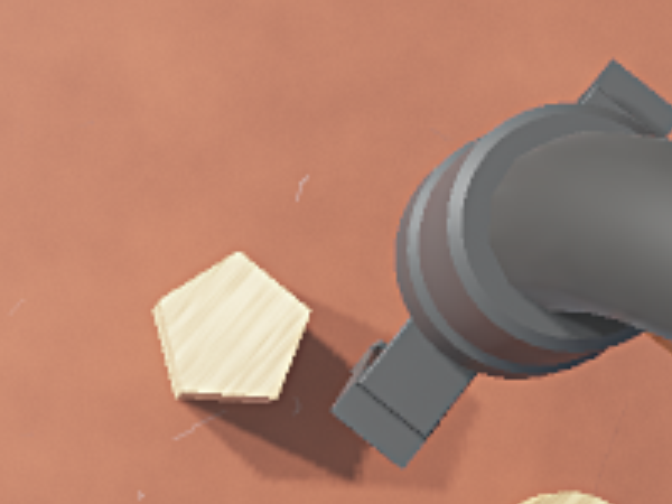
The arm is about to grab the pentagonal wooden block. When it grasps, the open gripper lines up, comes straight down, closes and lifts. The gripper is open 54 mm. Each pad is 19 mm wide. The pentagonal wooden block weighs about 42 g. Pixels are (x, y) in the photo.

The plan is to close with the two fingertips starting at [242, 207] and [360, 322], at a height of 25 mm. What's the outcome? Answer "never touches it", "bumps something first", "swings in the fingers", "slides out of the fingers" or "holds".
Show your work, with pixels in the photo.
Way in: clear.
Between the pads: nothing. They close 2 mm to the side of it.
Answer: never touches it
